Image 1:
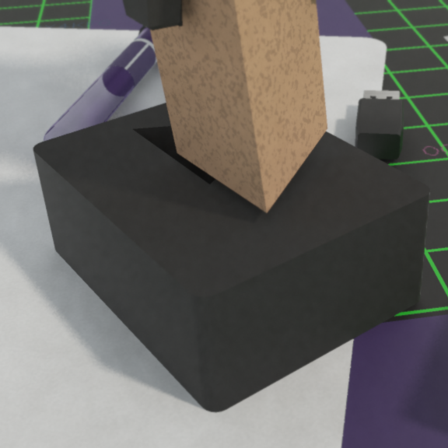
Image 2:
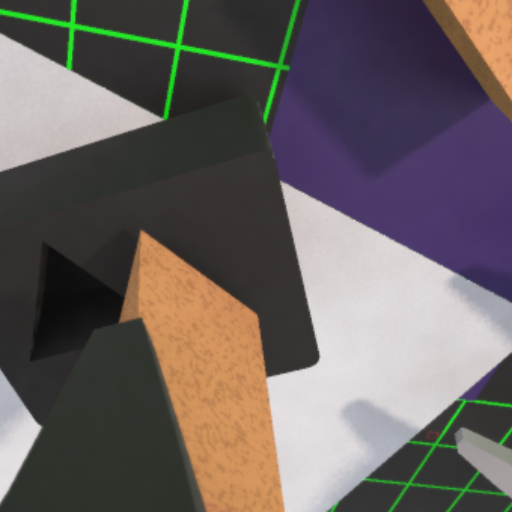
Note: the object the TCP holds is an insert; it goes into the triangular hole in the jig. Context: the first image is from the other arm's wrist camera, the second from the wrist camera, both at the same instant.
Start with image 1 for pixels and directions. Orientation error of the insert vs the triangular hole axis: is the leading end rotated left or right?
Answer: right
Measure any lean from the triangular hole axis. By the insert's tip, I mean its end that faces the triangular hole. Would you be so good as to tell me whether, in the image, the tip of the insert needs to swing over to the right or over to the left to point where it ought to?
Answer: It needs to swing 5° over to the left.
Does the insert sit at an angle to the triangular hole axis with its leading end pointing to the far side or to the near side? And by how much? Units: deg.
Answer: far side, 1 degree
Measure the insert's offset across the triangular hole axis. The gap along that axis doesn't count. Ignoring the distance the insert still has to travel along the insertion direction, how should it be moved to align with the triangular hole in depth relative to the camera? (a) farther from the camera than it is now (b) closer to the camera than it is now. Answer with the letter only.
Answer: a
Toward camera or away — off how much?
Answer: 19 mm toward the camera.
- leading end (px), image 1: (256, 162)
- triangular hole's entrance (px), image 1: (205, 142)
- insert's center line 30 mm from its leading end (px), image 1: (236, 32)
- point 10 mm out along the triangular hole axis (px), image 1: (202, 103)
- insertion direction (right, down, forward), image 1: [0.02, 0.83, 0.56]
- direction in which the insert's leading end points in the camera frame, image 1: [0.12, 0.81, 0.58]
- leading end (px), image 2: (170, 300)
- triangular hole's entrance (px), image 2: (80, 313)
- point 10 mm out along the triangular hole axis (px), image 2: (76, 341)
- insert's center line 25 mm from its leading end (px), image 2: (172, 386)
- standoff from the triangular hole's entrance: 4 mm
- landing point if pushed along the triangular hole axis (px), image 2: (170, 290)
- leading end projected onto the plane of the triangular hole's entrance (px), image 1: (257, 177)
